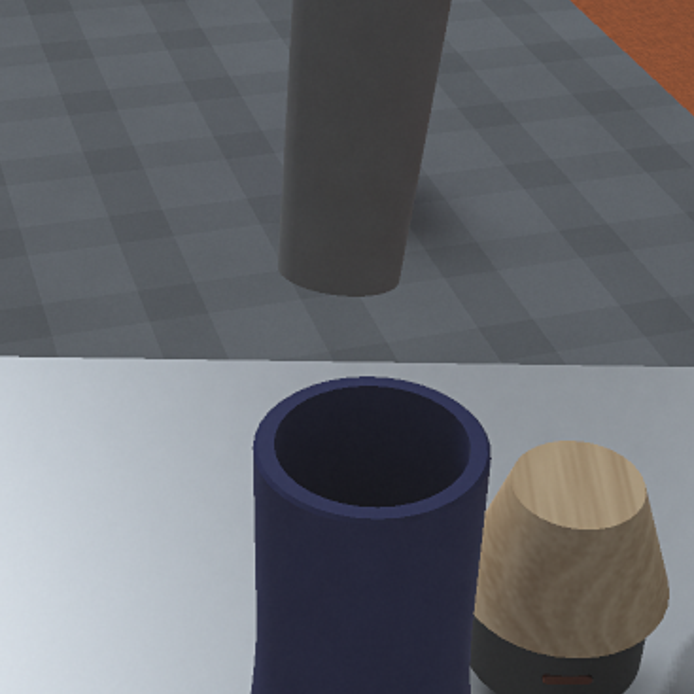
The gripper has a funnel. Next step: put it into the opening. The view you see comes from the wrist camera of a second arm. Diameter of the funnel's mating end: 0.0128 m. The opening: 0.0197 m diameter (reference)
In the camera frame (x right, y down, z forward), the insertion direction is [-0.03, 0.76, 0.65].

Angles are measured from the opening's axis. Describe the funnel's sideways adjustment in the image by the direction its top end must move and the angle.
Left, 5°
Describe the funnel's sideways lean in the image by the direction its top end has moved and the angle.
Right, 5°
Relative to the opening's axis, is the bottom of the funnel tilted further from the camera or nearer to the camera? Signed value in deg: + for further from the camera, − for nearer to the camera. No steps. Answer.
-11
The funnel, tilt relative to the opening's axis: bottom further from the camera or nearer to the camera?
Nearer
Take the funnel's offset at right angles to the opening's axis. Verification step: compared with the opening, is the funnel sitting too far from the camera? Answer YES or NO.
NO
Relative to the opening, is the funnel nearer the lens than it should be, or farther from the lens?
Nearer
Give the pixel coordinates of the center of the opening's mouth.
(372, 443)
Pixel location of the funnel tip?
(338, 272)
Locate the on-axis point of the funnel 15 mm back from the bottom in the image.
(360, 93)
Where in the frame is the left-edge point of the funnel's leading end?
(277, 265)
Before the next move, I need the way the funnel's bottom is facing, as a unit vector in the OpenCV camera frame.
[-0.12, 0.86, 0.50]
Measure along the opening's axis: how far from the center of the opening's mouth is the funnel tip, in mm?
26 mm
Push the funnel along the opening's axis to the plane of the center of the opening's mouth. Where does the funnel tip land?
(332, 506)
